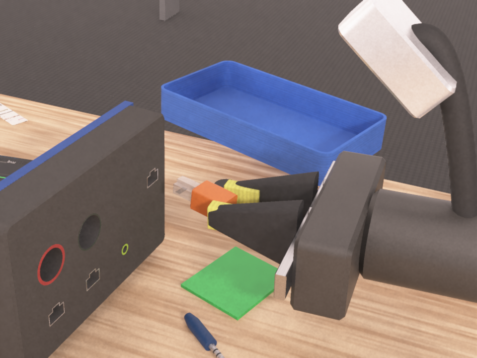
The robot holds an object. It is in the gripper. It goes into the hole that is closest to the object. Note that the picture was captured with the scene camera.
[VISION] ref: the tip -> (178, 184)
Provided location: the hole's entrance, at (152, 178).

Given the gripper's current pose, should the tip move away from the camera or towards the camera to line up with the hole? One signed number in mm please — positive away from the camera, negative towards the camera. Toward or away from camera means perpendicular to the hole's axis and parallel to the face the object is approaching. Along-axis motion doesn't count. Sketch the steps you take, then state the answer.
Tip at (178, 184), hole at (152, 178)
Gap along the axis ≈ 17.8 mm
Pushed straight in, it lands at (153, 177)
Its miss has a component of 0.7 px away from the camera
Scale that way ≈ 0.73 px/mm
Offset = 0.7 / 0.73 = 1.0 mm
Answer: -1.0
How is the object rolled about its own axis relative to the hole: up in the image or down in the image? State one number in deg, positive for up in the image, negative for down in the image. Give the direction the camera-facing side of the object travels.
1
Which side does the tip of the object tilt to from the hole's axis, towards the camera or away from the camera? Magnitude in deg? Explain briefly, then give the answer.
If it were straight, the object would be seen about 66° from end-on
It's seen about 61° from end-on
Its tail end leans 66 - 61 = 5° towards the camera, so its tip points away from the camera
Answer: 5° away
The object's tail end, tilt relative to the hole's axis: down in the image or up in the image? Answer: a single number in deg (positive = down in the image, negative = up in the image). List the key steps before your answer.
Tip at (178, 184)
20 mm back along its center line: (205, 197)
If it were straight, that would be at (207, 193)
The difference has a component of 4.8 px down in the image
At about 1.66 px/mm, that's 4.8 / 1.66 = 2.9 mm
Its tail end leans asin(2.9 / 20) = 8° that way, so its tip points up in the image
Answer: 8
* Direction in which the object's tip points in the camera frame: [-0.82, -0.38, 0.43]
